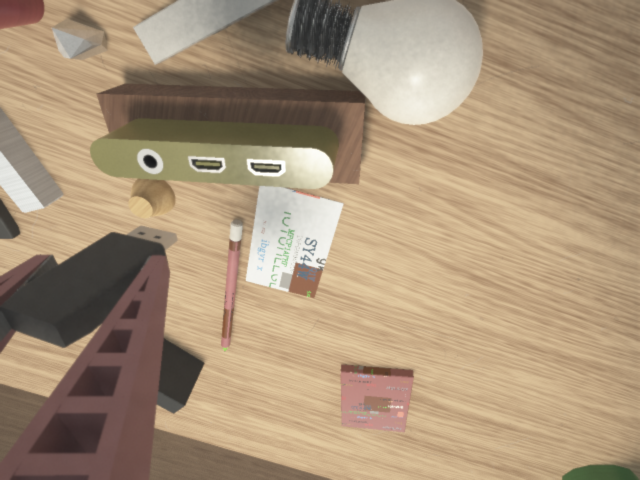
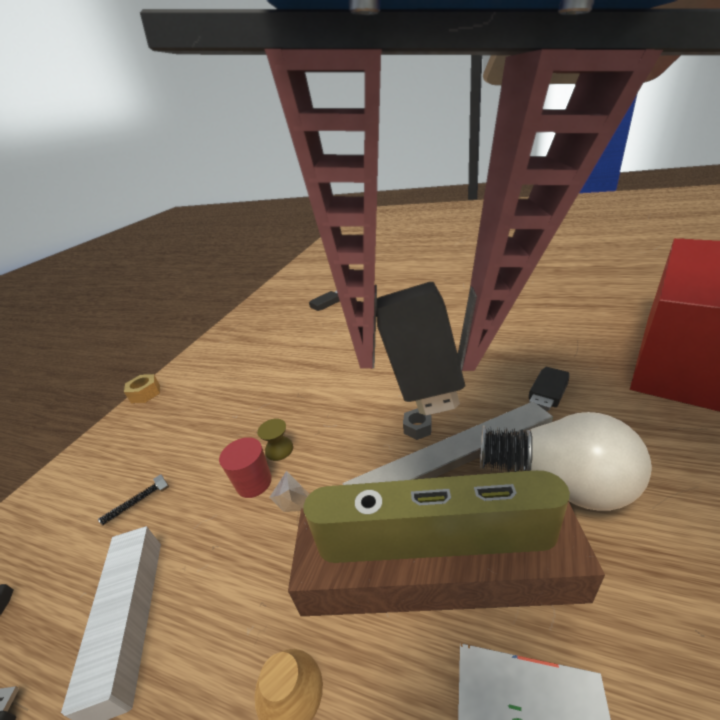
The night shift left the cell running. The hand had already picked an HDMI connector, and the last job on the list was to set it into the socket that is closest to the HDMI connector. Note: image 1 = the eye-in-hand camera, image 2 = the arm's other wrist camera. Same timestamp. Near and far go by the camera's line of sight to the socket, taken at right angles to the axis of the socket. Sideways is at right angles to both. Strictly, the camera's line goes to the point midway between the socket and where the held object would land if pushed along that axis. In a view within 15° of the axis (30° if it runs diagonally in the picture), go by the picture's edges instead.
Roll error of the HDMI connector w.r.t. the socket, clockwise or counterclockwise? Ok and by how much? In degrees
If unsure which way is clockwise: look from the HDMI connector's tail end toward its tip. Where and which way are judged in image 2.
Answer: clockwise, 1°

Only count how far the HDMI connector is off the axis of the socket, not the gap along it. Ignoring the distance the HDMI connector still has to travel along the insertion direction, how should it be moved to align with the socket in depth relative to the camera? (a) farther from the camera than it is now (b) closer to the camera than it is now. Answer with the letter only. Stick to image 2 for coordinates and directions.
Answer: a

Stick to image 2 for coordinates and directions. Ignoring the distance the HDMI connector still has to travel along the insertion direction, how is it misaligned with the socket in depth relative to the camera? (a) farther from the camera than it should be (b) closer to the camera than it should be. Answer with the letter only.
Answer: b

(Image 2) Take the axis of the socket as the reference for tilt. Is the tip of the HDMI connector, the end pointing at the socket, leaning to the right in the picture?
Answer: Yes

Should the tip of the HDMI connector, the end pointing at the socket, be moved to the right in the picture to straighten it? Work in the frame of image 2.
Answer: No
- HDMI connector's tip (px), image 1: (160, 234)
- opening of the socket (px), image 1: (207, 164)
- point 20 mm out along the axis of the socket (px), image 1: (188, 184)
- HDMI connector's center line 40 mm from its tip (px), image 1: (48, 315)
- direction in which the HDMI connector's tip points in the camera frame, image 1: [0.32, -0.50, 0.80]
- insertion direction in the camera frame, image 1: [0.12, -0.56, 0.82]
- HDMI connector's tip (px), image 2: (439, 408)
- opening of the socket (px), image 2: (431, 497)
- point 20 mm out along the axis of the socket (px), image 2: (429, 466)
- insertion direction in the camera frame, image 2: [0.14, 0.82, 0.56]
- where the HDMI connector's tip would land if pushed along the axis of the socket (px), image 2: (441, 501)
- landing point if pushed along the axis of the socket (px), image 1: (217, 170)
